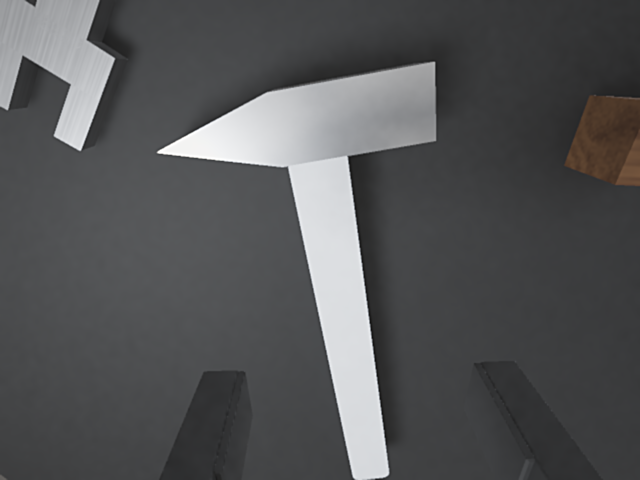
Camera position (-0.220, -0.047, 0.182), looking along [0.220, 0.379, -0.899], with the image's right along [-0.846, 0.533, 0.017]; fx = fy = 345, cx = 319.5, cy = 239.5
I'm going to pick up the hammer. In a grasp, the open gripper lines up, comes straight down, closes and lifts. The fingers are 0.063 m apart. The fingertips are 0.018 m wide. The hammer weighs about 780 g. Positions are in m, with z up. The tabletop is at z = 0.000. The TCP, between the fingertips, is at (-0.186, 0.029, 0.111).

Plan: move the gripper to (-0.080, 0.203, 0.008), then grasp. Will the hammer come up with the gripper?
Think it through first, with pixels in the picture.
Open fingertips: (296, 462) and (373, 460)
Their height above the table: 0.008 m
Way in: a finger hits the hammer at (377, 472).
Answer: No
